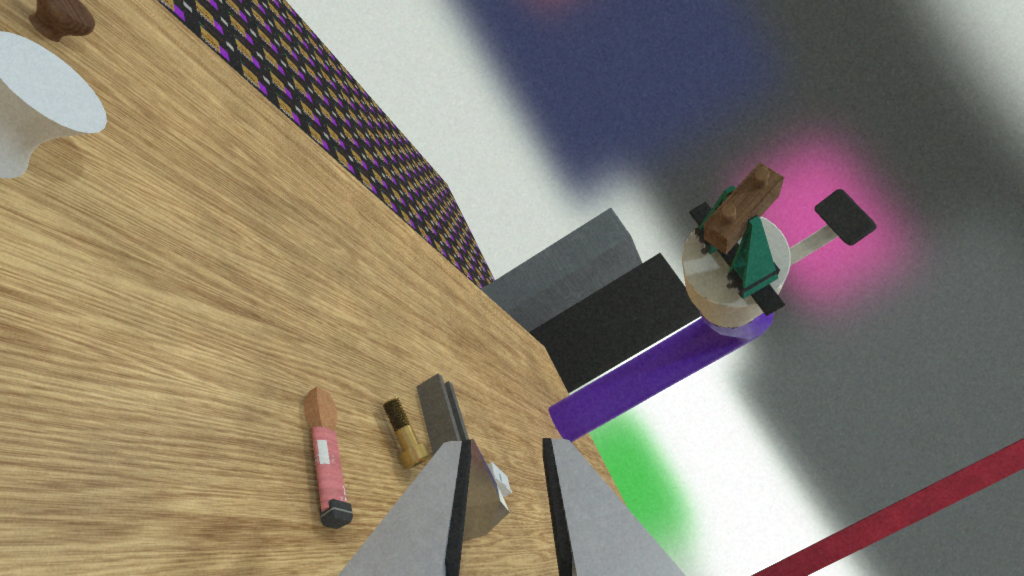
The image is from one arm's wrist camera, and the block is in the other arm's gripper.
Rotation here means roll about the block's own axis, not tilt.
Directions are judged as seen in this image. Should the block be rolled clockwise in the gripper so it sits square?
Yes
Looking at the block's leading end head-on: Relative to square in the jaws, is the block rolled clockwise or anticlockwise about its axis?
Anticlockwise
